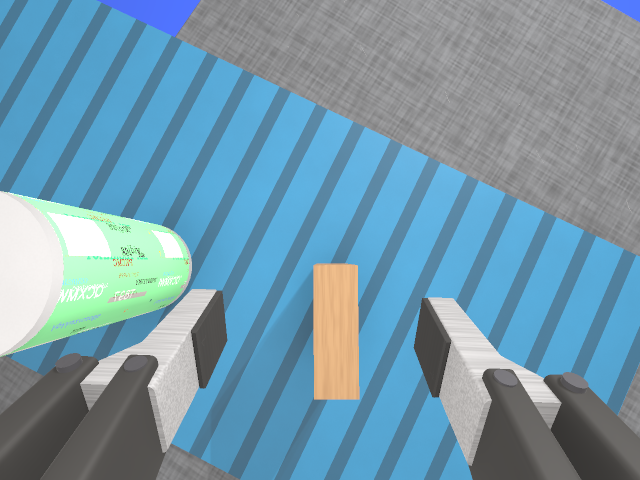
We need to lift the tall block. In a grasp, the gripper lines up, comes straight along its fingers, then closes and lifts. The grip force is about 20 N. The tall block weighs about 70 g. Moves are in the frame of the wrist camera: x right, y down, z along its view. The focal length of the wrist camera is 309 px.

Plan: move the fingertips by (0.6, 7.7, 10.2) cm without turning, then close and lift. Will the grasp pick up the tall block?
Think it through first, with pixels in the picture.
Open fingertips: (280, 392) and (379, 396)
Their height above the table: 2.0 cm
Way in: clear.
Between the pads: nothing. They close 1.0 cm to the side of it.
Answer: No

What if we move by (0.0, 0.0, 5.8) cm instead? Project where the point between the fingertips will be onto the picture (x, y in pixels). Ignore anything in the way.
(321, 291)

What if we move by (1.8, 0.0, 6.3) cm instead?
(352, 290)

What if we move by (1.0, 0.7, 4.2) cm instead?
(341, 312)

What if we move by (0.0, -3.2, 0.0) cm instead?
(321, 227)

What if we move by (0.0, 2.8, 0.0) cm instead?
(321, 400)

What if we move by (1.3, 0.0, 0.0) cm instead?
(356, 319)

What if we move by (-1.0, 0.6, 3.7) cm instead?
(300, 311)

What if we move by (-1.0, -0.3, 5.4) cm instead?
(301, 287)
